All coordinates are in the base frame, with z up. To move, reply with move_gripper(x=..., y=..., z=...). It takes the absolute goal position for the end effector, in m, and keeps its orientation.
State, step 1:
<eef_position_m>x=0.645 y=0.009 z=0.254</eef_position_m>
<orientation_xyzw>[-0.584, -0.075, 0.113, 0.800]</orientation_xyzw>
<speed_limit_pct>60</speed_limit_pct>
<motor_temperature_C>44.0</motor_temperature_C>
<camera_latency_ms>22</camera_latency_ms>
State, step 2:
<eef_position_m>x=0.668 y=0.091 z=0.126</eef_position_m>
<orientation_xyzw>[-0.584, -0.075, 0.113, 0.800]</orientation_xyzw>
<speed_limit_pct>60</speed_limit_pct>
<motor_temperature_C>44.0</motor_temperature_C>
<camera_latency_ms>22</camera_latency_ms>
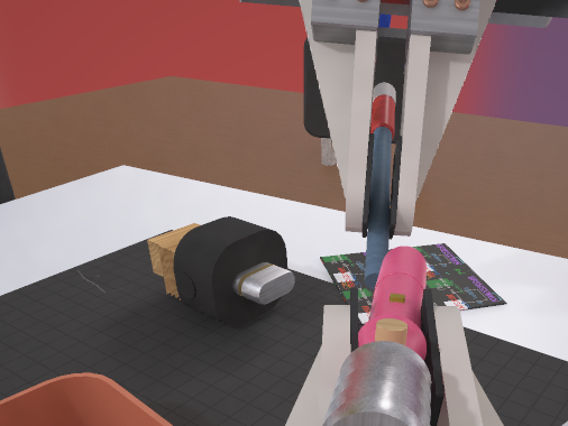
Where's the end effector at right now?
x=0.668 y=0.091 z=0.126
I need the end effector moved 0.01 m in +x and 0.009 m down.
move_gripper(x=0.678, y=0.091, z=0.117)
